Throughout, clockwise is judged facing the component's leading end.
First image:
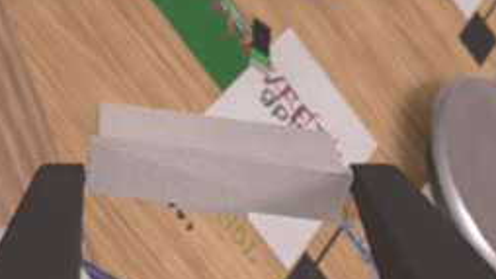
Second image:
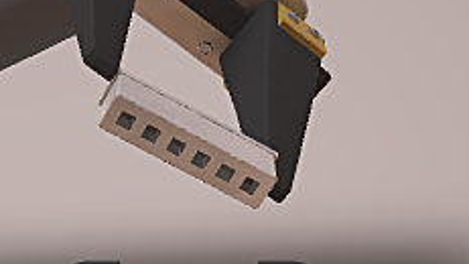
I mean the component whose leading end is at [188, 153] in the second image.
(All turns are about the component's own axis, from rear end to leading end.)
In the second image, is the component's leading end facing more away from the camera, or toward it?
toward

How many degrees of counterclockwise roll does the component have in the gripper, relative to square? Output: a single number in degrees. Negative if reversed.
8
